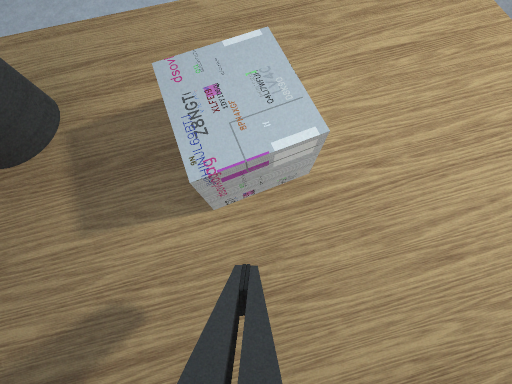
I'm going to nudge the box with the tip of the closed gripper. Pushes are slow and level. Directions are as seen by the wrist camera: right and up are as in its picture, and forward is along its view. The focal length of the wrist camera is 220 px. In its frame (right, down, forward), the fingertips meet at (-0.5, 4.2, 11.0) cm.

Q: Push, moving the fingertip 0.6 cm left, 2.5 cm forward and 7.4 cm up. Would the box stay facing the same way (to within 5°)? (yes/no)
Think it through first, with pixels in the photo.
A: The push goes from (246, 276) to (239, 141).
In the photo, it goes mostly up.
The center of mass is at (239, 124). Projected to the push's height, it's at (235, 104).
The push's line passes through the center of mass.
Pushing up, through the center of mass, slides it with almost no turn.
Answer: yes
